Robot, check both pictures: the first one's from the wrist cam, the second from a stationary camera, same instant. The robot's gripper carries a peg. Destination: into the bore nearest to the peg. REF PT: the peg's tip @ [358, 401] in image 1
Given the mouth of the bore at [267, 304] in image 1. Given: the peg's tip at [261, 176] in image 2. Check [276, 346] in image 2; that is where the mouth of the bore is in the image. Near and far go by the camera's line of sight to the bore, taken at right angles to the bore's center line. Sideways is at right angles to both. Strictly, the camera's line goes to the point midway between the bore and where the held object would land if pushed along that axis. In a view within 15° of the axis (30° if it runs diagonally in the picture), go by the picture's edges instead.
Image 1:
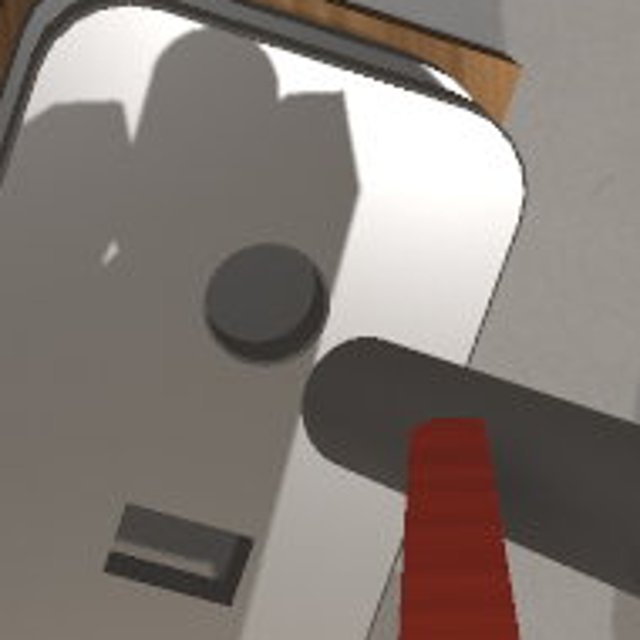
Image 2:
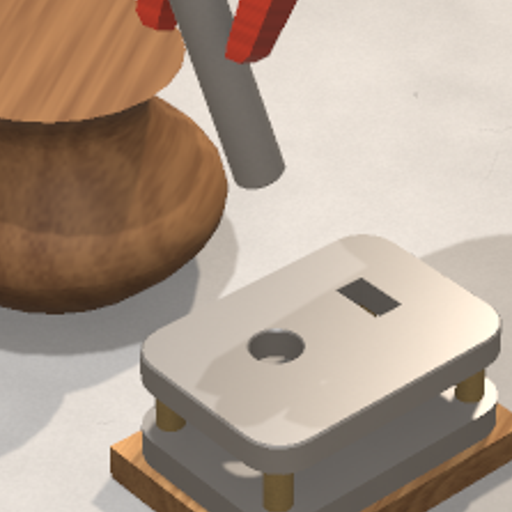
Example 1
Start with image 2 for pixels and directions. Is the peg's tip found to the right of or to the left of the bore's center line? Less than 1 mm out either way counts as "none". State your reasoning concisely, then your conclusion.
Leading end at [261, 176], bore at [276, 346]
Gap along the axis ≈ 35.3 mm
Pushed straight in, it lands at [259, 354]
Its miss has a component of 16.2 px to the left
Scale that way ≈ 6.14 px/mm
Offset = 16.2 / 6.14 = 2.6 mm
Answer: left

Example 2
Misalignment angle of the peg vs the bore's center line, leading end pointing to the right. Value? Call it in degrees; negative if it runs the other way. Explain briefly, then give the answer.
Leading end at [261, 176]
30 mm back along its center line: [203, 15]
If it were straight, that would be at [262, 12]
The difference has a component of 58.9 px to the left
At about 6.64 px/mm, that's 58.9 / 6.64 = 8.9 mm
Its rear end leans asin(8.9 / 30) = 17° that way, so its leading end points to the right
Answer: +17

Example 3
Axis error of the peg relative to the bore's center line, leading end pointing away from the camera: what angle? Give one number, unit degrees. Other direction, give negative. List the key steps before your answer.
If it were straight, the peg would be seen about 56° from end-on
It's seen about 60° from end-on
Its rear end leans 60 - 56 = 4° further from the camera, so its leading end points nearer to the camera
Answer: -4

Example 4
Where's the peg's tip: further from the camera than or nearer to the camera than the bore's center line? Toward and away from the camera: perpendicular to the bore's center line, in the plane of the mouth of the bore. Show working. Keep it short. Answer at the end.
Image 2: leading end at [261, 176], bore at [276, 346]
Image 1: leading end at [358, 401], bore at [267, 304]
Let g be the gap along the axis, d the offset away from image 2's camera, and s the offset to the right in image 2
s ≈ -2.6 mm
In image 2 it looks 26.6 mm out along the axis: 0.79 g + 0.61 d = 26.6
In image 1 it looks 7.9 mm out along the axis: 0.29 g + 0.95 d + 0.08 s = 7.9
Solving: g = 35.4 mm, d = -2.3 mm
Answer: nearer

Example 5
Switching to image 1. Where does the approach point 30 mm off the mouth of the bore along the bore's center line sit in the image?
[328, 427]

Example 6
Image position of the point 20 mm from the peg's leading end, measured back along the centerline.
[513, 461]

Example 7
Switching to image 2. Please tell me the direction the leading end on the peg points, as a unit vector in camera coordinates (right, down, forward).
[0.23, 0.84, 0.50]

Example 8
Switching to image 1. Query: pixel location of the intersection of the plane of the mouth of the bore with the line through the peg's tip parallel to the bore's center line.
[281, 260]

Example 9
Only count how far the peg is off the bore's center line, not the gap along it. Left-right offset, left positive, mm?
-2.5 mm

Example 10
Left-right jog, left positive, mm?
2.5 mm
